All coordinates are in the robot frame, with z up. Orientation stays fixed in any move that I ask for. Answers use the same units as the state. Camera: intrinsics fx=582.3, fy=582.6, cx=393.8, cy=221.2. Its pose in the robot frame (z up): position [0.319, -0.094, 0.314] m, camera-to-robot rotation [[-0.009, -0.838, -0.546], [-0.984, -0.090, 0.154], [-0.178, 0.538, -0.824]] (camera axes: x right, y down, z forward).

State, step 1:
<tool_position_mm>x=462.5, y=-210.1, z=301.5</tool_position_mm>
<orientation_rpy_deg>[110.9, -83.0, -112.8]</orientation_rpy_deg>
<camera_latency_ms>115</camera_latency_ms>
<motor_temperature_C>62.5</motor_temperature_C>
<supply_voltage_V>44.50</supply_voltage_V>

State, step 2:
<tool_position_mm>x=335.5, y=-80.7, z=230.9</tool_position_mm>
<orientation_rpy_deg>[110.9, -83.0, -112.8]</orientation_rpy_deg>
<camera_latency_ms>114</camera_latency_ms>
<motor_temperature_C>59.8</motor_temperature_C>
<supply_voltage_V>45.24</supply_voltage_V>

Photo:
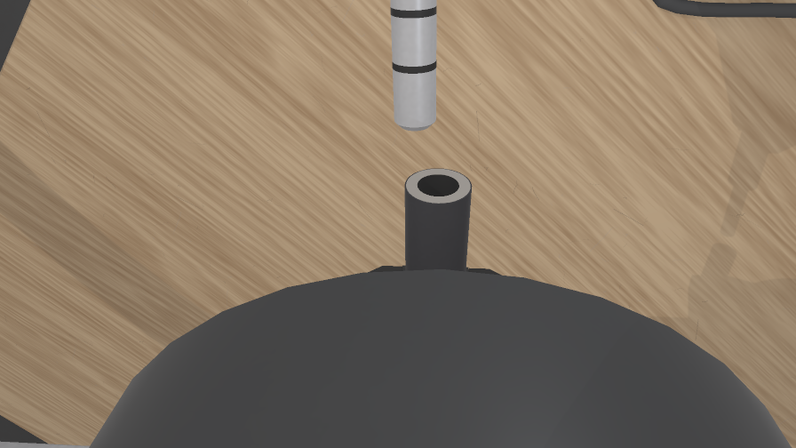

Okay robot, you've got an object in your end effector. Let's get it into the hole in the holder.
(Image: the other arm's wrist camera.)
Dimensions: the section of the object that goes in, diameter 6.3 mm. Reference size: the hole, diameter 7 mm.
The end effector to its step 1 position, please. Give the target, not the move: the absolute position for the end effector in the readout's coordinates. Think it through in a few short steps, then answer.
Now at x=335.5, y=-80.7, z=230.9
Move by x=127.0, y=-129.4, z=70.6
x: 335.5 + 127.0 = 462.5
y: -80.7 - 129.4 = -210.1
z: 230.9 + 70.6 = 301.5
=> x=462.5, y=-210.1, z=301.5
